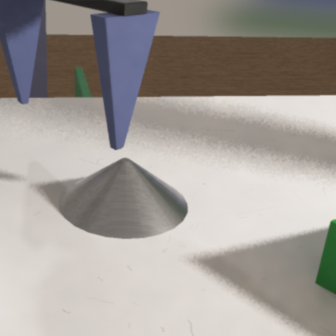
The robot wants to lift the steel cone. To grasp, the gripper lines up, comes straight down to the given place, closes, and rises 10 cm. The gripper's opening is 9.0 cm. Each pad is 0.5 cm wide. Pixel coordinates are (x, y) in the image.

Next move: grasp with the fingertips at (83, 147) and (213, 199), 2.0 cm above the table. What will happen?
It slips out of the fingers as they lift.
